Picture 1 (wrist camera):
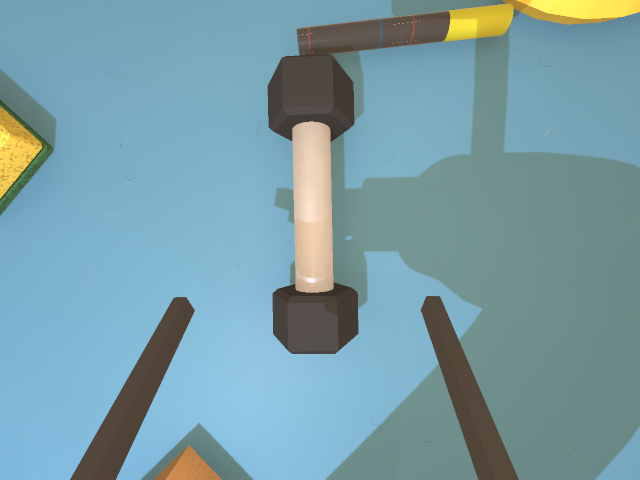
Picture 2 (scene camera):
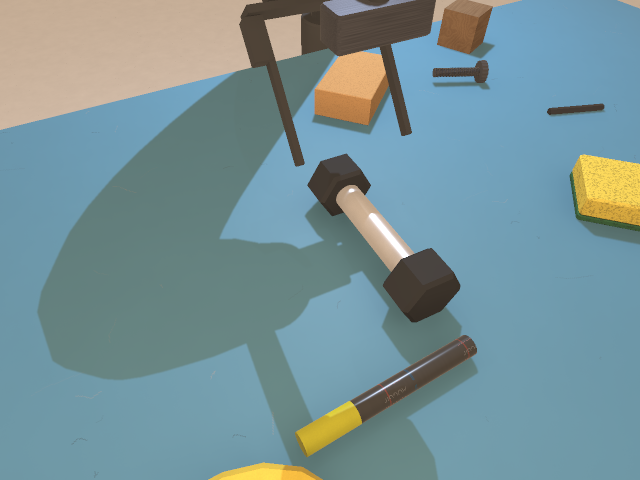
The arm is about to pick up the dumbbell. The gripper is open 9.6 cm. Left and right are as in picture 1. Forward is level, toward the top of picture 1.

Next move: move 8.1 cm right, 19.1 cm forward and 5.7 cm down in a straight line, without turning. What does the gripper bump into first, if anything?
The dumbbell
